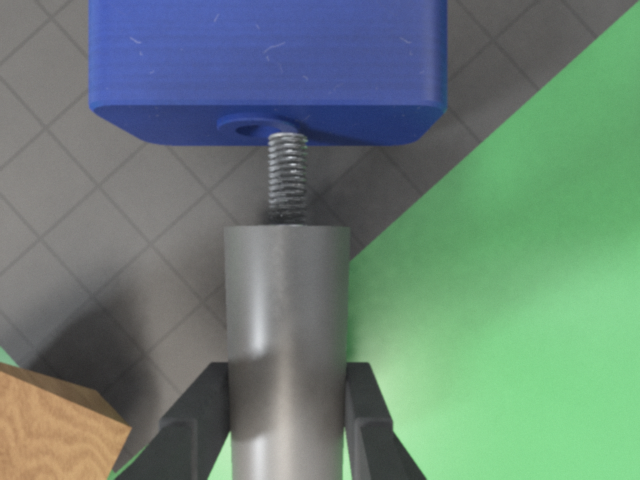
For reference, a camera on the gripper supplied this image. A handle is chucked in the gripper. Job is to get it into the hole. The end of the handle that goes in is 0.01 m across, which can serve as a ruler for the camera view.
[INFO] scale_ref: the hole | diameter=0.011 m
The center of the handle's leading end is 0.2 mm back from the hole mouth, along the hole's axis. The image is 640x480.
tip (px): (287, 136)
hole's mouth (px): (258, 131)
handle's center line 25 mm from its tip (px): (287, 237)
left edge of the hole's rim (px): (235, 131)
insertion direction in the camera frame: [0.00, -1.00, 0.00]
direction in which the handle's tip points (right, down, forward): [0.00, -1.00, 0.00]
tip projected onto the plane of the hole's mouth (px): (287, 136)
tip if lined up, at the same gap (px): (258, 132)
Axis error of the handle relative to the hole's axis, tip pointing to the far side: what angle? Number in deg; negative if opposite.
0
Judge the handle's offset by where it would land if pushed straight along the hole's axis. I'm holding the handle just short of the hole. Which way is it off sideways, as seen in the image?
Right.
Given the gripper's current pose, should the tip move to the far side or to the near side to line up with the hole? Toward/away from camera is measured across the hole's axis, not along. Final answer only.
near side
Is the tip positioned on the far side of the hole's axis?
yes
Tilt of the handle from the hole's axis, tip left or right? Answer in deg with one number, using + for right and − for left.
0
